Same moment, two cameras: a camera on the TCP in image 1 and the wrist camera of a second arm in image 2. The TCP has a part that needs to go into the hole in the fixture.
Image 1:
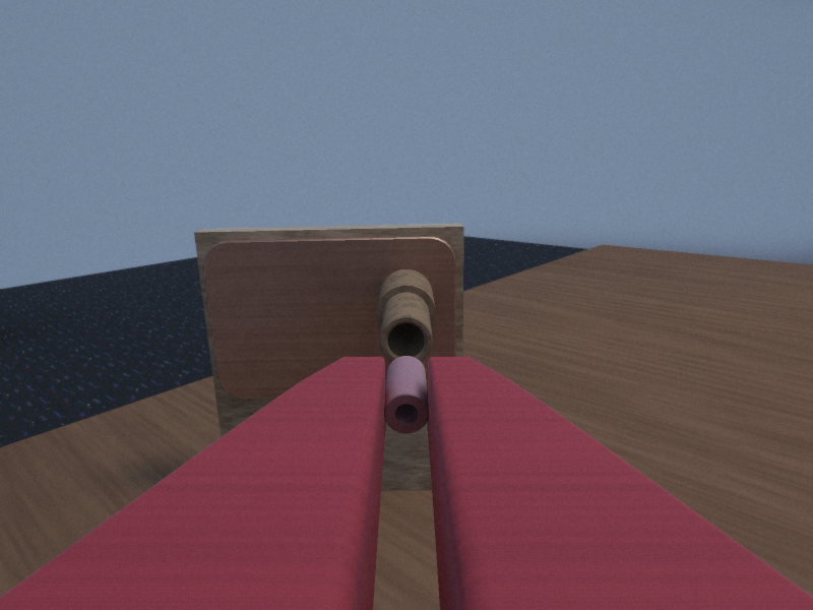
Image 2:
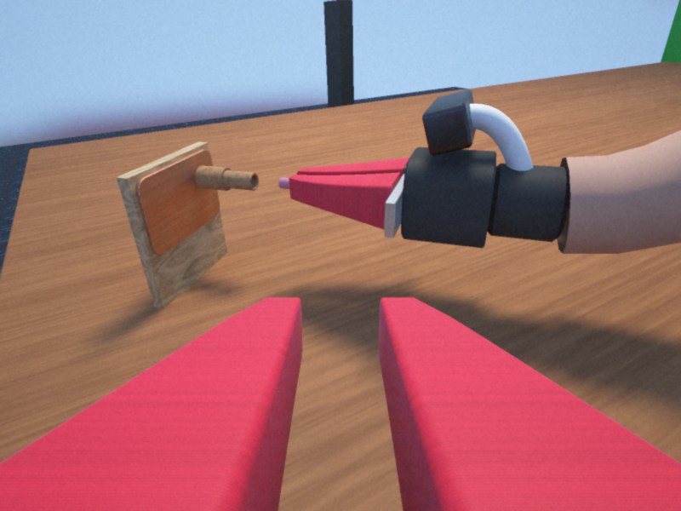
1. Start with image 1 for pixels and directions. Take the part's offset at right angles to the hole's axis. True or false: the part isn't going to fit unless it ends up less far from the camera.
False
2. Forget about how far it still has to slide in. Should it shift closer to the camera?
No
